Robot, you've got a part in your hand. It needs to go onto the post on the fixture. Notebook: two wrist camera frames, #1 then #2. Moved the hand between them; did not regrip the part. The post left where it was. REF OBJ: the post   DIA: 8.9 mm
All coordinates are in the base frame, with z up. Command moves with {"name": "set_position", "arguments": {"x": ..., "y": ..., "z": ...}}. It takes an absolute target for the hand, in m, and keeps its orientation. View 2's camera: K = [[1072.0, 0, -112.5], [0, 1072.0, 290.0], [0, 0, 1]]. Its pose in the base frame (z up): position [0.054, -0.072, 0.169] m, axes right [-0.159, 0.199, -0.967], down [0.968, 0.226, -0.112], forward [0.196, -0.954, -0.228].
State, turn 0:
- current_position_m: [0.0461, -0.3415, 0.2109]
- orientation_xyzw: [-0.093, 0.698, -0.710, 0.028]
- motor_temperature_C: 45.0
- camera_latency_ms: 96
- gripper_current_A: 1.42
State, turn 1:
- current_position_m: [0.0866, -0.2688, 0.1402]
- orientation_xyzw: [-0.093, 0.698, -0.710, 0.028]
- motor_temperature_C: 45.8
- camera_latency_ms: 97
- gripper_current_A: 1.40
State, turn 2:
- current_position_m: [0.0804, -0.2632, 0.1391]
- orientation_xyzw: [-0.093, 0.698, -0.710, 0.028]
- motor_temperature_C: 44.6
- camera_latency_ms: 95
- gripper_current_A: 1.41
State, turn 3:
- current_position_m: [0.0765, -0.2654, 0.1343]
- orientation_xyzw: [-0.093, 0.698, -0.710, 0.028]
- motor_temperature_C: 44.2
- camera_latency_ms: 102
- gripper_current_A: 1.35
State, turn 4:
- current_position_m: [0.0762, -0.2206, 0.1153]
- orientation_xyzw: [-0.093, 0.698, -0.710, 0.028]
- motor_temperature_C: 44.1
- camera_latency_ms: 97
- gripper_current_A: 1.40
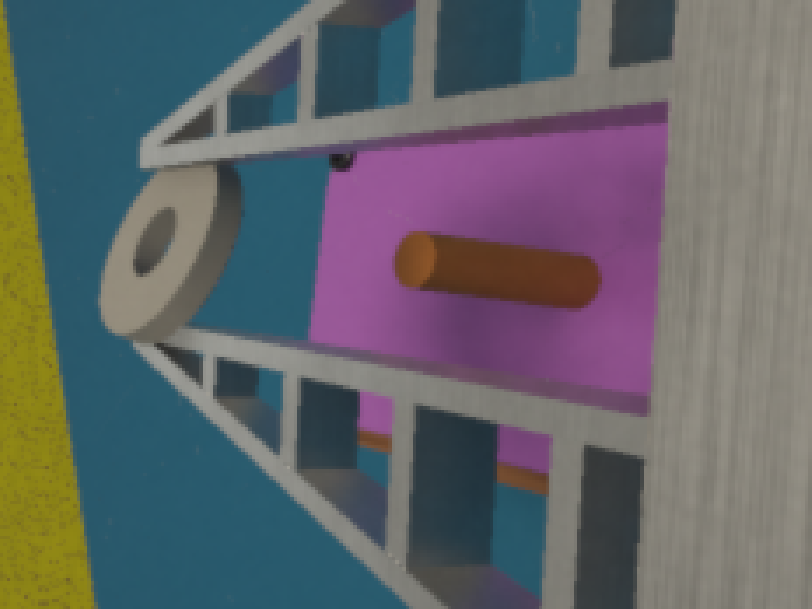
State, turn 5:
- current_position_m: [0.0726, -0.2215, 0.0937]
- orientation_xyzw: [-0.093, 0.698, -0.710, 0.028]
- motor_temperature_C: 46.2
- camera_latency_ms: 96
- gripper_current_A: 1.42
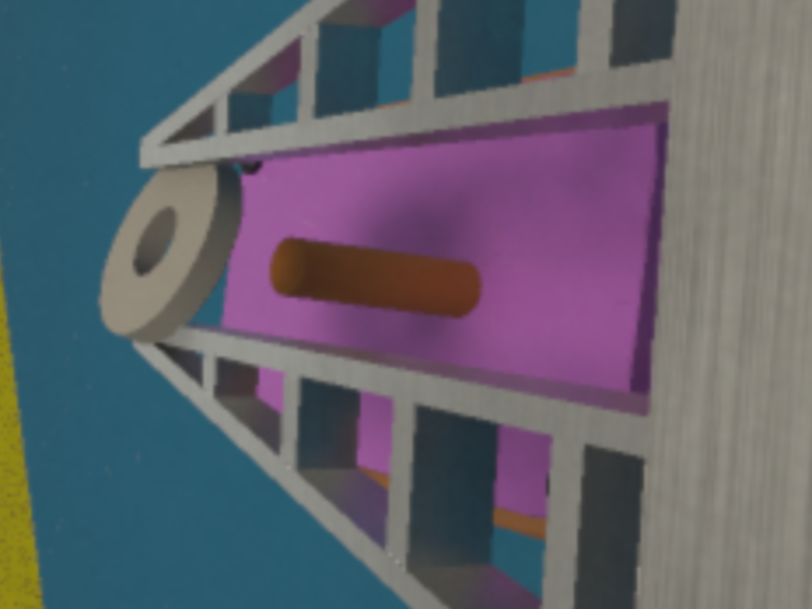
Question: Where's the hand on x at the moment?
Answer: 0.0726 m
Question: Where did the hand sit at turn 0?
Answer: [0.0461, -0.3415, 0.2109]
